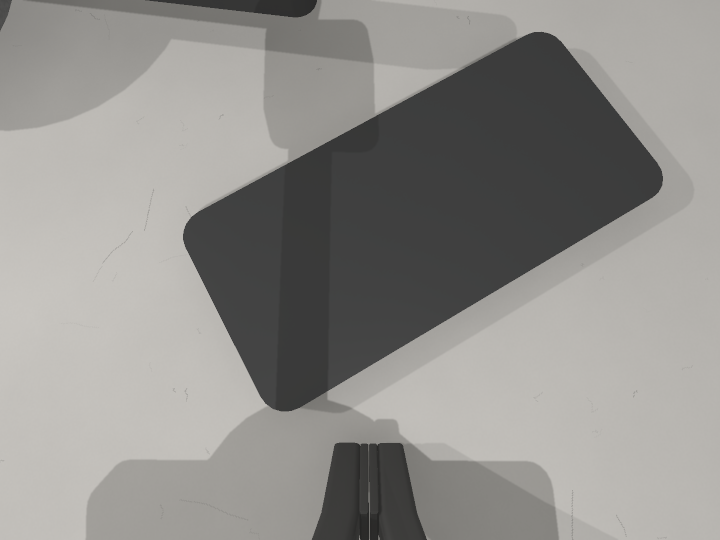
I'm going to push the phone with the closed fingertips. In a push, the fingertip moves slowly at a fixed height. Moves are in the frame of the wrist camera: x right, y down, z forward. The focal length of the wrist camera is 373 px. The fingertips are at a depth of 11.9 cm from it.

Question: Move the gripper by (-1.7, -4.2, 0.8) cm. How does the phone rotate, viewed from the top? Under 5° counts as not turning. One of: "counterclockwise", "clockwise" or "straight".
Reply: clockwise

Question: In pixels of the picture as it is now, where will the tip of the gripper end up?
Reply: (319, 323)

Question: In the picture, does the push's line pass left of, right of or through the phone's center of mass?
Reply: Left of it

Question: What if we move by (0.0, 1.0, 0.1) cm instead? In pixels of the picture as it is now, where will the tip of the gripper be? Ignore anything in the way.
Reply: (368, 487)
